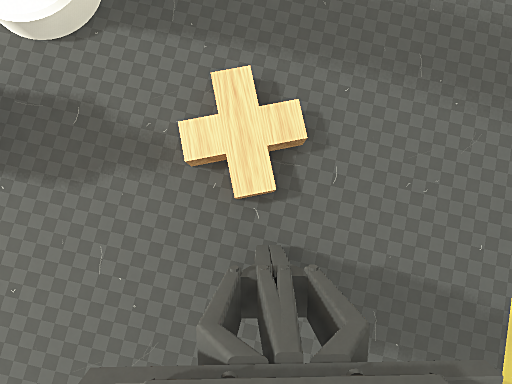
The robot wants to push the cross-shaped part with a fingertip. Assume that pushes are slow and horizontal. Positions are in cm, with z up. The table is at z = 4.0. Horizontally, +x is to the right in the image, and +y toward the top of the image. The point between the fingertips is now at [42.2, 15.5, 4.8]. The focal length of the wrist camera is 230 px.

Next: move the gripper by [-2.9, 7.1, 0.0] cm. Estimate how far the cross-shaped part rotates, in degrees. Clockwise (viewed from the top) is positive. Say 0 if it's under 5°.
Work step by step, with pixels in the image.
The push goes from [268, 261] to [226, 158].
In the image, it goes mostly up.
The center of mass is at [243, 133].
The push's line passes left of the center of mass.
Pushing up, left of the center of mass, turns it clockwise.
Answer: 19
